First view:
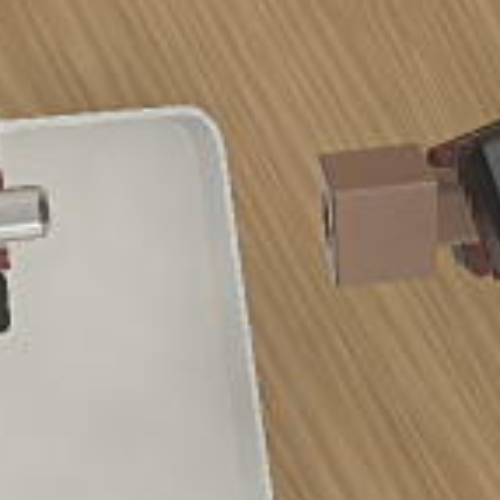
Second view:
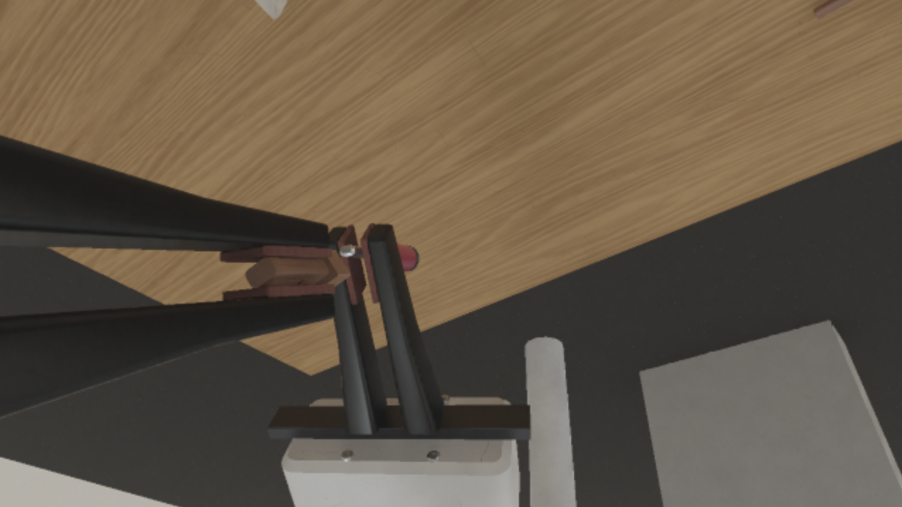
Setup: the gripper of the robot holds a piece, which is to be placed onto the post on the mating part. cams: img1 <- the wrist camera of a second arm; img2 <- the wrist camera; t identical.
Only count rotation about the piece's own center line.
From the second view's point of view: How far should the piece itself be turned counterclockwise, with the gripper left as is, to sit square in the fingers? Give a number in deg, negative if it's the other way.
-28.6
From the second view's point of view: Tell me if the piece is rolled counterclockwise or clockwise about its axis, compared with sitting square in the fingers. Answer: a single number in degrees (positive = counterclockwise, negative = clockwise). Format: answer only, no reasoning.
+28.6
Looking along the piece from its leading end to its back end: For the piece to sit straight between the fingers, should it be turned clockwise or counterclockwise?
counterclockwise
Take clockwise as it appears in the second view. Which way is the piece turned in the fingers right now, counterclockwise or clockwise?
counterclockwise
